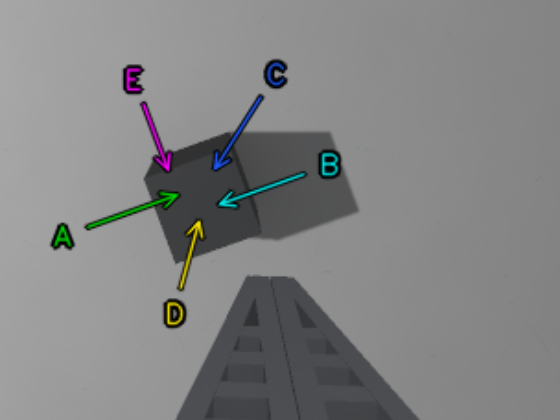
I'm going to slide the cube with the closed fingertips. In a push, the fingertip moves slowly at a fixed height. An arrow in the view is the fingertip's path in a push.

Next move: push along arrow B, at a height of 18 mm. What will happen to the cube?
It slides, and turns clockwise by about 25° (seen from above).

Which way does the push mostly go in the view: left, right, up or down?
left

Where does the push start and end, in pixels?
From (304, 174) to (220, 204)
